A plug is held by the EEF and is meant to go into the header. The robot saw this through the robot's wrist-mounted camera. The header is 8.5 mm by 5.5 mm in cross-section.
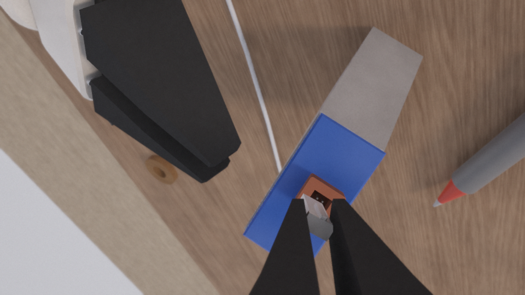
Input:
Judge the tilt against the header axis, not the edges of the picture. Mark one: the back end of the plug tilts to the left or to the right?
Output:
right
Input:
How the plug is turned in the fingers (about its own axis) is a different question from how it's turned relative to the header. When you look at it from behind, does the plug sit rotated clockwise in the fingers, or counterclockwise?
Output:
clockwise
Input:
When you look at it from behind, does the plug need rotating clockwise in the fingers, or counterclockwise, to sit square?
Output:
counterclockwise
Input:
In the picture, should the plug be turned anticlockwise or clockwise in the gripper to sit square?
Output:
anticlockwise
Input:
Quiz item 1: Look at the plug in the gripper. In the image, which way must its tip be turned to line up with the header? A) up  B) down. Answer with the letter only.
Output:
B
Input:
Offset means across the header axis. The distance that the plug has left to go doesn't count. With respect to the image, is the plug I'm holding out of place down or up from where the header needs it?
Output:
up
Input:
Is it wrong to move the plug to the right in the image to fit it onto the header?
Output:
No
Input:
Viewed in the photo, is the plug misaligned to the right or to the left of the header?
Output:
Left
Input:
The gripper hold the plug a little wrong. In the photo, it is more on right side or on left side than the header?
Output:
Left side
